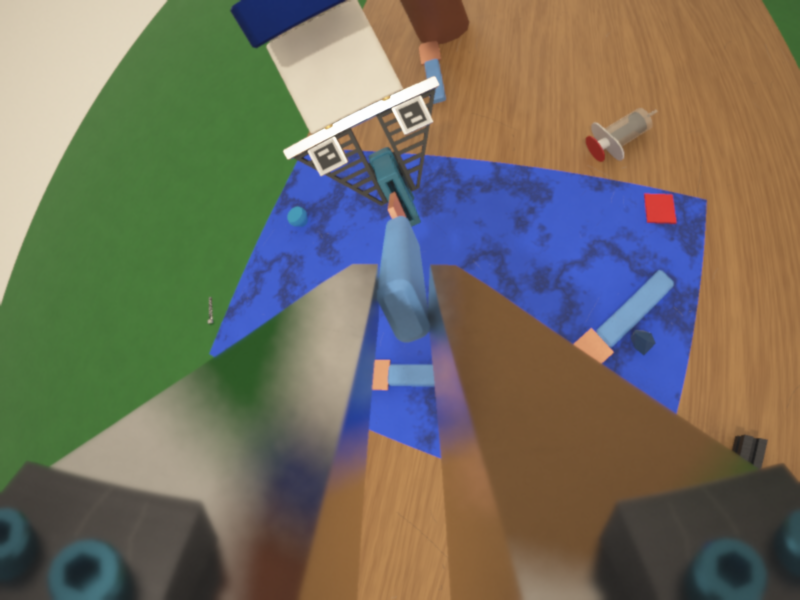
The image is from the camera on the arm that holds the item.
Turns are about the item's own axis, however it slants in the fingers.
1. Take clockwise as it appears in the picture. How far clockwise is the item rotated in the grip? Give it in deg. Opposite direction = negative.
-24
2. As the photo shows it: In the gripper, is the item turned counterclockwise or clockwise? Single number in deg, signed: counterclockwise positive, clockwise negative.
24
